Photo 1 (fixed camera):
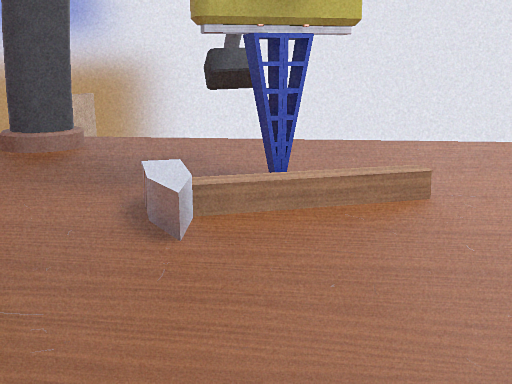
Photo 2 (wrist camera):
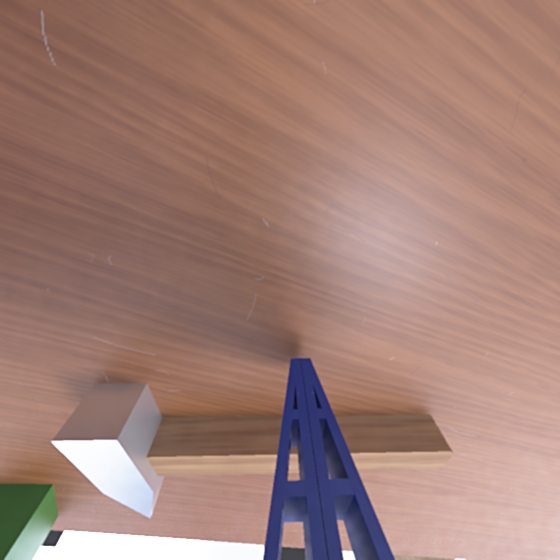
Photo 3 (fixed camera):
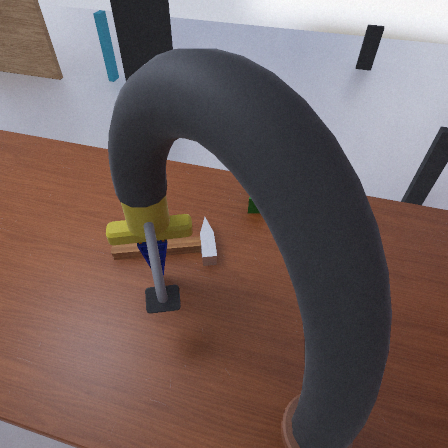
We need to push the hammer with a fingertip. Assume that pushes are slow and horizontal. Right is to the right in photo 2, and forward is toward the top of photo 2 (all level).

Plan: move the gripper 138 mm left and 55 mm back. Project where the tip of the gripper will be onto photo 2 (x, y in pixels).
(51, 439)

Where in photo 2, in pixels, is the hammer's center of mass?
(149, 449)

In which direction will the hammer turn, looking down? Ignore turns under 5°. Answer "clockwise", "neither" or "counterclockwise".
counterclockwise
